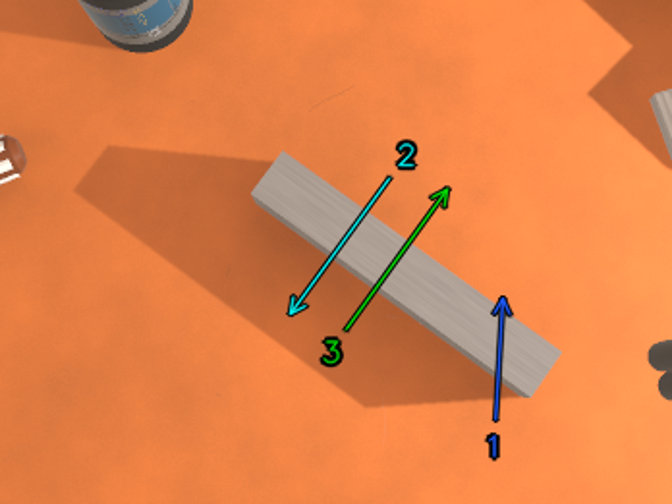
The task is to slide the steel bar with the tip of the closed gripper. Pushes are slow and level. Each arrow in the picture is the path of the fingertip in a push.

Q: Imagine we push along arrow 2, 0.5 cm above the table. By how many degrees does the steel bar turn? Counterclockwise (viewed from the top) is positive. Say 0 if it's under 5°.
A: 43
